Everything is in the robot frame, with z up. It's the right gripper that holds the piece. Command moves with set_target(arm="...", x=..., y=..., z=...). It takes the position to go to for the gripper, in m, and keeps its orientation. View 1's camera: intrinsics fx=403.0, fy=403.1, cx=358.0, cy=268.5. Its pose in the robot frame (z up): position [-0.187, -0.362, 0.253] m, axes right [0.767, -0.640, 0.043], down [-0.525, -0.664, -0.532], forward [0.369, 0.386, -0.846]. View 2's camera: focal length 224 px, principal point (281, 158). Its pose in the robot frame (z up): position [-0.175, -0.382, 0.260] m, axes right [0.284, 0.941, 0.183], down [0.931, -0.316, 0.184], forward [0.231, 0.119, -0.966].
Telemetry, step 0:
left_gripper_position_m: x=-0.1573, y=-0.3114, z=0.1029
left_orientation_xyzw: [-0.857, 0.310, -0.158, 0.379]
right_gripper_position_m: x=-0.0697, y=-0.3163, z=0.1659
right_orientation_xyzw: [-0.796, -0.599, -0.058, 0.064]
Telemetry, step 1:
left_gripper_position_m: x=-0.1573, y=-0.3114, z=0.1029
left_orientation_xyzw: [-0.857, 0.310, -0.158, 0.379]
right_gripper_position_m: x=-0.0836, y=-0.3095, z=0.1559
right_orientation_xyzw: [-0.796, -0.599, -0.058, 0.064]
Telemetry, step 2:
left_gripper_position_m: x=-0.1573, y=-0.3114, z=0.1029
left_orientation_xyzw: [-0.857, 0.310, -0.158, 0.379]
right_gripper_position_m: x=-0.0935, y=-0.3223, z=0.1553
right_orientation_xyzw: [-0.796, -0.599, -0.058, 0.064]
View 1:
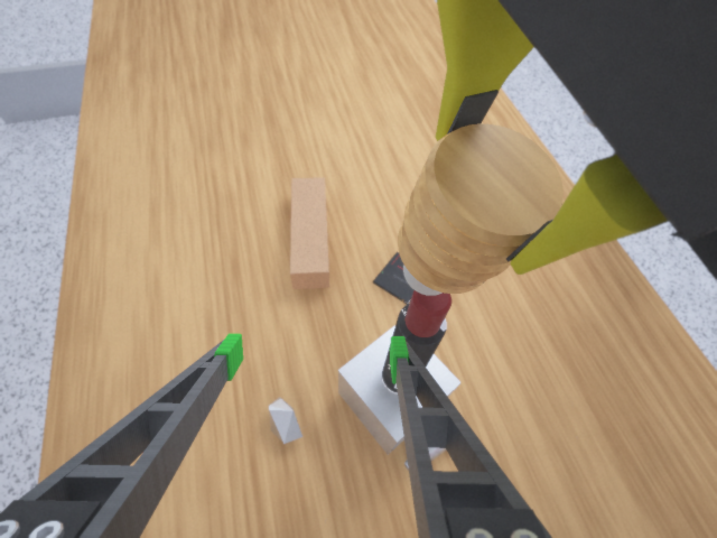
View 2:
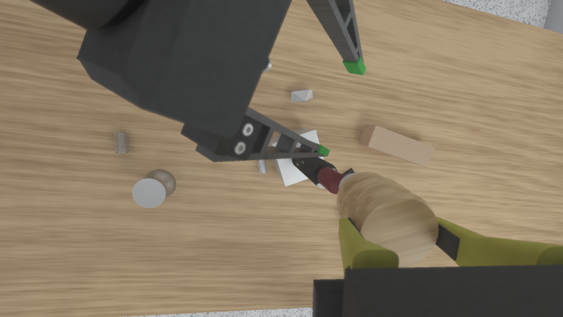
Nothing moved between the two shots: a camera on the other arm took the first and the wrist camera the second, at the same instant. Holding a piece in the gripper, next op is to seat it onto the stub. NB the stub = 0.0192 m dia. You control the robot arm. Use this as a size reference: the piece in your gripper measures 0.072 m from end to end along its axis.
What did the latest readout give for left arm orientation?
[-0.857, 0.310, -0.158, 0.379]
